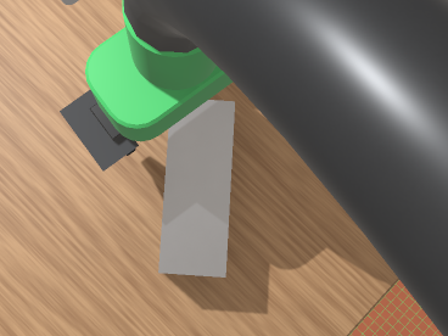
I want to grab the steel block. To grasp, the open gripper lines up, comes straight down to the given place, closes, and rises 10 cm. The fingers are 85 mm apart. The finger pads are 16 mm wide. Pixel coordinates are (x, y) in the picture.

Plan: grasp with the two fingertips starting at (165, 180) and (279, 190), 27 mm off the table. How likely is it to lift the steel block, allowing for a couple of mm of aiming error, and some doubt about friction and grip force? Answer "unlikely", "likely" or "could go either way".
could go either way
